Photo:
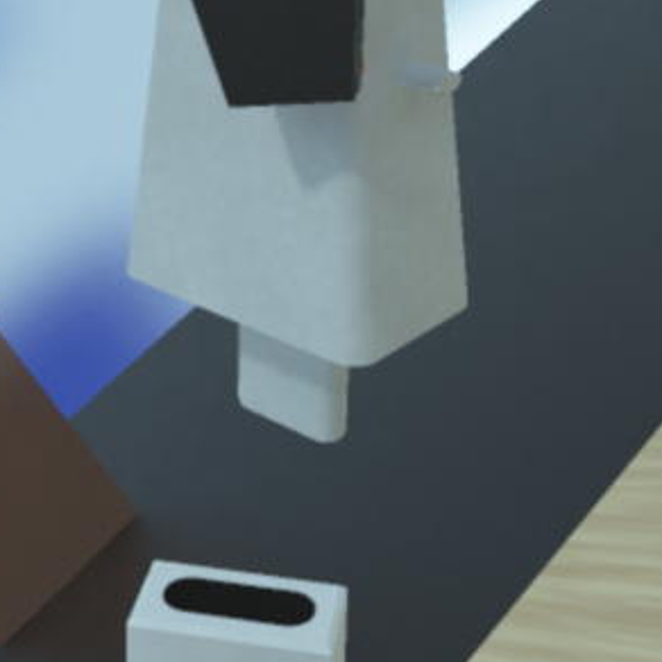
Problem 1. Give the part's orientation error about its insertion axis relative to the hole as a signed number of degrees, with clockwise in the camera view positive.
30°

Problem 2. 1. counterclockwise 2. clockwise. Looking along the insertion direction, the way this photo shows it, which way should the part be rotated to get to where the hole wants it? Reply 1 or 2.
1

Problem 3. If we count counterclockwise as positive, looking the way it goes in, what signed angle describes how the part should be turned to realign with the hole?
30°

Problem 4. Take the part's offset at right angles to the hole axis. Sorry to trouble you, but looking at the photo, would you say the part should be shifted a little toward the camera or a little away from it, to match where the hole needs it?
toward

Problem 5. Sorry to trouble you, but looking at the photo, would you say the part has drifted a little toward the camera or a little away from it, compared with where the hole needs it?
away

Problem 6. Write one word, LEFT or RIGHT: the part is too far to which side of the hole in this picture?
RIGHT

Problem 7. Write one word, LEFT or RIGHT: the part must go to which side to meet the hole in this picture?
LEFT
